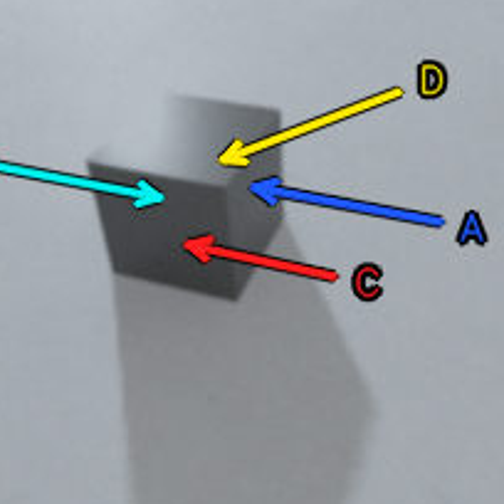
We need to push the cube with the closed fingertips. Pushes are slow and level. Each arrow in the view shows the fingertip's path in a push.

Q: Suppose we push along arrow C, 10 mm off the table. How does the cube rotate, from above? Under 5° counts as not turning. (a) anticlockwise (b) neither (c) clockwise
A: c
